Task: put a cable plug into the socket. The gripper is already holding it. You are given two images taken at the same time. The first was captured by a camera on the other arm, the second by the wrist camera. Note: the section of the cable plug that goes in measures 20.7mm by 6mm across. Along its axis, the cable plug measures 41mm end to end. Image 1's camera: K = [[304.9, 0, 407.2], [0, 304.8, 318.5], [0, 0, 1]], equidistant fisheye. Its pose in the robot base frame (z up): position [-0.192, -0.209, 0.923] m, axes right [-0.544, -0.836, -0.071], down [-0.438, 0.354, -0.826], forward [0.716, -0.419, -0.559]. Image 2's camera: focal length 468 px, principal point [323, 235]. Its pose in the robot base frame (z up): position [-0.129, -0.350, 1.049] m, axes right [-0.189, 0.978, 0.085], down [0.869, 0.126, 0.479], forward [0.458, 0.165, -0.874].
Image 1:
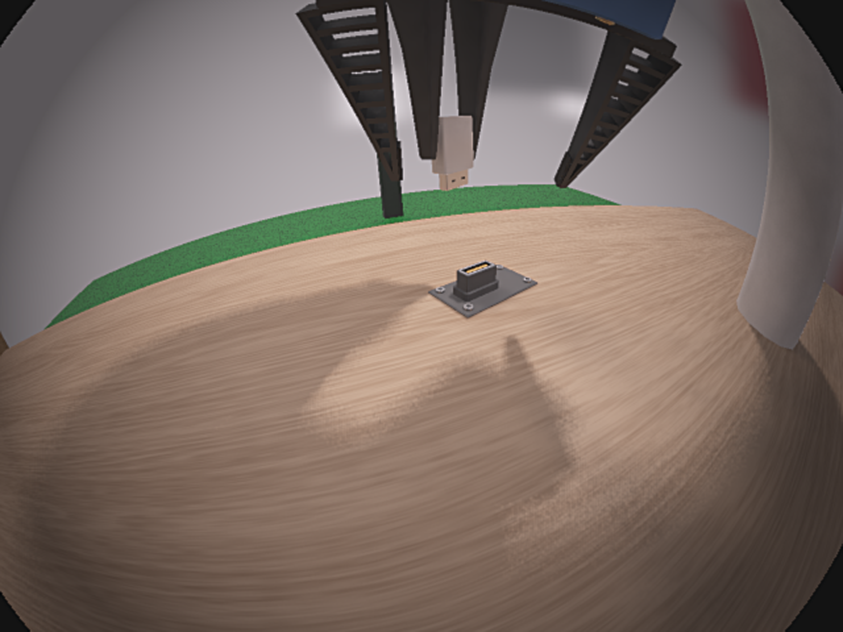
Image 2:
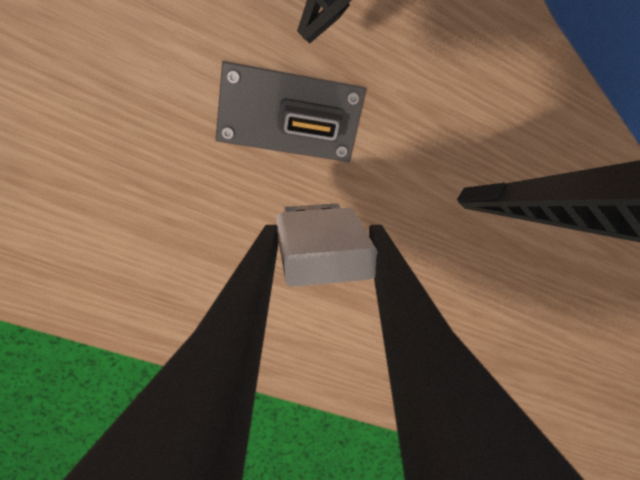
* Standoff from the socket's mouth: 46 mm
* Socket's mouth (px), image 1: [477, 267]
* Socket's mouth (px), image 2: [311, 127]
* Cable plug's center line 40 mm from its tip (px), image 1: [450, 118]
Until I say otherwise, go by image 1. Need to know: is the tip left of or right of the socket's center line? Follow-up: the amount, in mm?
Left, 14 mm
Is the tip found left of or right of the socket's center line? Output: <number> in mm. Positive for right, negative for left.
-14
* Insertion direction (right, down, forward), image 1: [0.07, 0.83, 0.56]
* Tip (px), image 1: [454, 186]
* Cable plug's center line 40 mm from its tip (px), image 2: [330, 265]
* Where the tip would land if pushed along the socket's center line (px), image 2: [305, 168]
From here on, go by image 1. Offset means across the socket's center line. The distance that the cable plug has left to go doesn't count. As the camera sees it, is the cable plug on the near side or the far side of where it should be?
the far side
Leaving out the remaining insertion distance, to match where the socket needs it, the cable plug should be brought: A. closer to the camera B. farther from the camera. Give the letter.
A
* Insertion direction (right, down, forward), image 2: [-0.09, -0.48, 0.87]
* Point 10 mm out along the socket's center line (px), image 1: [477, 251]
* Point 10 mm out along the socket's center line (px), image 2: [313, 133]
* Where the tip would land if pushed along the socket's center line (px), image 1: [455, 257]
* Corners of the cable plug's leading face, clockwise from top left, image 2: [283, 206], [339, 202], [339, 217], [284, 221]
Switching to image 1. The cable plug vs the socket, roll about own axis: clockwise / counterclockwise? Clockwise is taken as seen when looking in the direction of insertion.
Counterclockwise
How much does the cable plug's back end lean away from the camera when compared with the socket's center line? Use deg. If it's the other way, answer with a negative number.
-5
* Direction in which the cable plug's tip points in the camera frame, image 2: [-0.16, -0.43, 0.89]
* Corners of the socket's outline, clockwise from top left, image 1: [460, 270], [485, 261], [493, 264], [468, 274]
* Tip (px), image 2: [311, 212]
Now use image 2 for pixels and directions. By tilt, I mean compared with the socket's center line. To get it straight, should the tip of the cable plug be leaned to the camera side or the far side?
Lean it 2° to the camera side.
